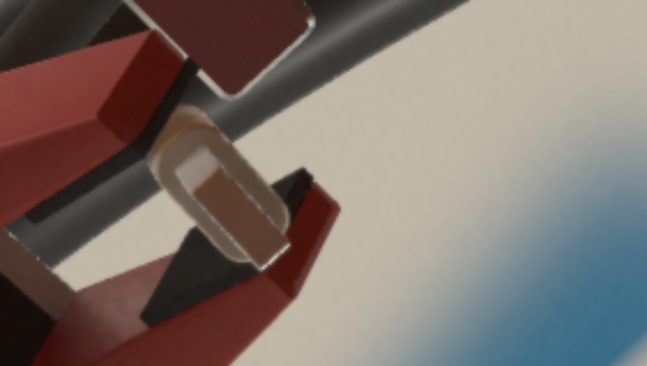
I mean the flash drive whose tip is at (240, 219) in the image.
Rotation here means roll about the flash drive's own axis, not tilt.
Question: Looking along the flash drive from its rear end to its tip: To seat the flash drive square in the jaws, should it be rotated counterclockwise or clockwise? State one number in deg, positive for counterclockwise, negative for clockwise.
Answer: -4
